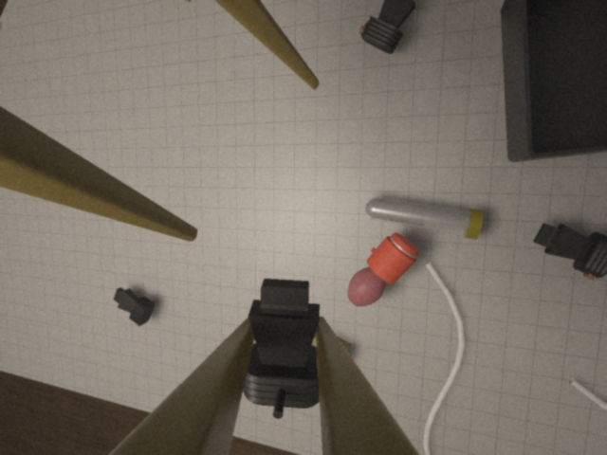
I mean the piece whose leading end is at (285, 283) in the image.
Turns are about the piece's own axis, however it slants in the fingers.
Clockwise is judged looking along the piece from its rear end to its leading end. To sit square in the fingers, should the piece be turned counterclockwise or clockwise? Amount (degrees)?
clockwise, 4°

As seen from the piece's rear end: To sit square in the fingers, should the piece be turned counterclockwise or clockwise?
clockwise
